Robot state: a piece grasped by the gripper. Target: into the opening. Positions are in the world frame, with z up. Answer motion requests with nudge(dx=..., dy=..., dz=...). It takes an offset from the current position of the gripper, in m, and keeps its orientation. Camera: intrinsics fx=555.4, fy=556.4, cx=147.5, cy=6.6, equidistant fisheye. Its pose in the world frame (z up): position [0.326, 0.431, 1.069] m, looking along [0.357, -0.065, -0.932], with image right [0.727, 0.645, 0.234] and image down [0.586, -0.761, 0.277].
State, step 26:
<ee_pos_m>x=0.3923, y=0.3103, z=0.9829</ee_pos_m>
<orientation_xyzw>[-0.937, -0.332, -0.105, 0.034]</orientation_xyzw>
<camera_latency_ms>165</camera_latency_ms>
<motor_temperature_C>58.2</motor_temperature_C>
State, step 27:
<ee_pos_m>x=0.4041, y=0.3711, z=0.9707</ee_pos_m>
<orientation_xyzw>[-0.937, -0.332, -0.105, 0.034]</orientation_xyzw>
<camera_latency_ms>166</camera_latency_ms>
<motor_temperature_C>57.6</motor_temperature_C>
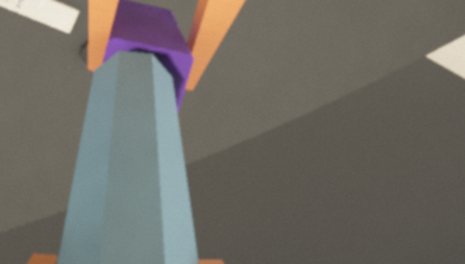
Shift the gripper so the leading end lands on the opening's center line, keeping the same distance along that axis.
nudge(dx=0.0054, dy=0.0014, dz=0.0008)
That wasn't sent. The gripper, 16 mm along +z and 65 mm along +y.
nudge(dx=0.0000, dy=0.0650, dz=0.0160)
